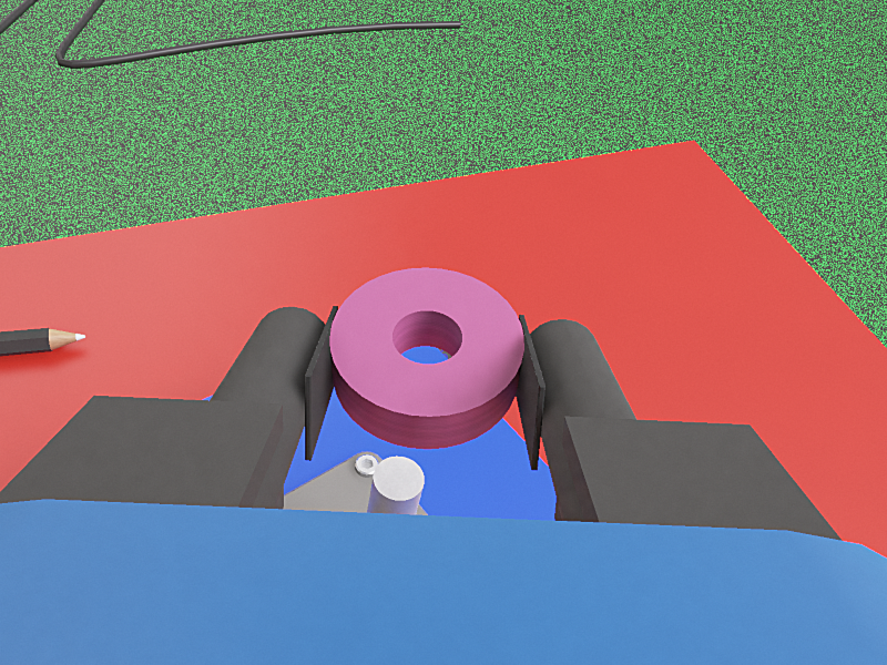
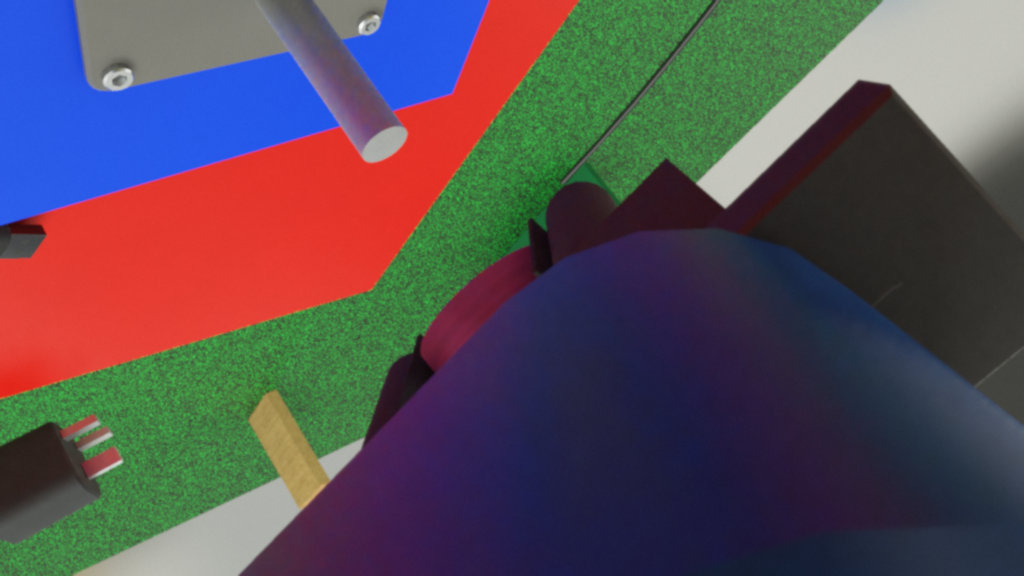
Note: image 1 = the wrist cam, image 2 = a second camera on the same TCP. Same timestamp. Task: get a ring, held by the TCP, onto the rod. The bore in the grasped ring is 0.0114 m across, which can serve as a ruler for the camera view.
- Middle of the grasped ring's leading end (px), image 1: [425, 372]
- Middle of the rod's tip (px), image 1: [398, 478]
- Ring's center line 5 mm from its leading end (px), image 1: [426, 353]
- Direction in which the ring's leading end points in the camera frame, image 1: [-0.04, 0.65, 0.76]
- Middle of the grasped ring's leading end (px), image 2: [486, 302]
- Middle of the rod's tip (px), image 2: [385, 144]
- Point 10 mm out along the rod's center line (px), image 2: [410, 181]
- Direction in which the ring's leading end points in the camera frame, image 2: [-0.64, -0.72, 0.29]
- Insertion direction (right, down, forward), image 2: [-0.56, -0.79, 0.25]
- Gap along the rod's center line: 41 mm
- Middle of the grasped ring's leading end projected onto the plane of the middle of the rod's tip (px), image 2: [373, 140]
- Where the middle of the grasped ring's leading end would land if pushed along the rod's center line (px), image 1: [398, 495]
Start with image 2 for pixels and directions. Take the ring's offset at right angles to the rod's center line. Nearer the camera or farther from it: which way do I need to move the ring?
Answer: Farther from it.
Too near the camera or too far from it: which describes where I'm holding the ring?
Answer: Too near the camera.
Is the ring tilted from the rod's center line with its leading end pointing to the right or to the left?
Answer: Left
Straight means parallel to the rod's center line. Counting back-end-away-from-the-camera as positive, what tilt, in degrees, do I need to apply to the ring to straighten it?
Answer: 3 degrees
